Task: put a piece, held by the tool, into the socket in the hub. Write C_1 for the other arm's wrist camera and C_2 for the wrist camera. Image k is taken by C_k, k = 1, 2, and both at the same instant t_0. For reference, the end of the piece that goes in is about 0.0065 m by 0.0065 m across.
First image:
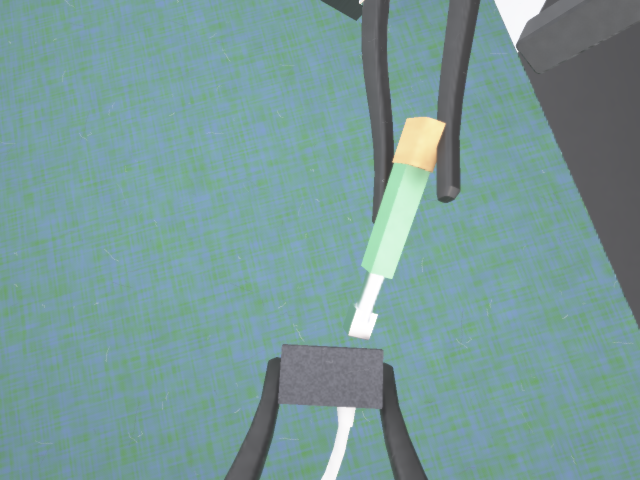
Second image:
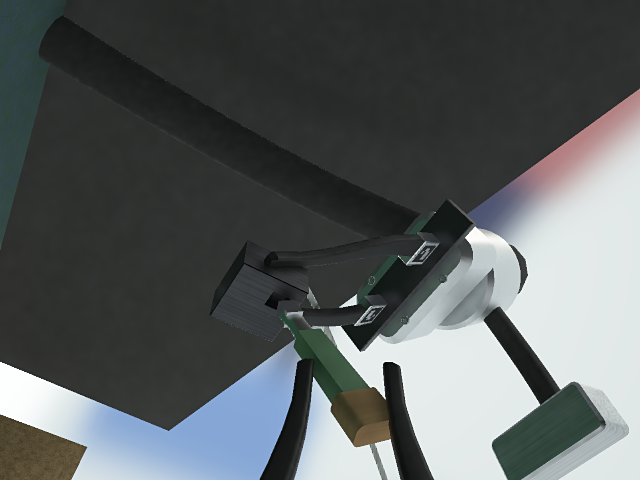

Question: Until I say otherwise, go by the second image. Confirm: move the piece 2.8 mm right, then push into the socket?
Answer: No. That move goes the wrong way. Tilt the piece's rear end 24 degrees left and 5 degrees away from the camera, pivoting on its leading end. Roll it 16 degrees clockwise, as seen from its rear end. Move the piece 2.8 mm left. Then slide it straight in.
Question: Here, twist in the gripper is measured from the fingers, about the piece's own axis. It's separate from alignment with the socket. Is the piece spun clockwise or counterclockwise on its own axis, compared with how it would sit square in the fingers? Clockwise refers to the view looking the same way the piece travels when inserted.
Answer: clockwise
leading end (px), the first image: [355, 334]
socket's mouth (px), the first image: [348, 347]
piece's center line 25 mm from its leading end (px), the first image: [382, 254]
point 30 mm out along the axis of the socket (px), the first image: [351, 248]
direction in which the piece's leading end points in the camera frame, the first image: [-0.30, 0.94, 0.13]
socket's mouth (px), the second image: [277, 301]
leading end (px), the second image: [284, 307]
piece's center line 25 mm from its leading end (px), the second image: [314, 347]
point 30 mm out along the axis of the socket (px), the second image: [274, 358]
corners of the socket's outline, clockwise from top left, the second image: [273, 291], [290, 299], [280, 312], [264, 304]
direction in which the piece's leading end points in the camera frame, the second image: [-0.46, -0.42, 0.78]
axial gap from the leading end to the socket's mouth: 3.9 mm
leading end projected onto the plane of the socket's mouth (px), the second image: [284, 301]
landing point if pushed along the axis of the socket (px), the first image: [354, 347]
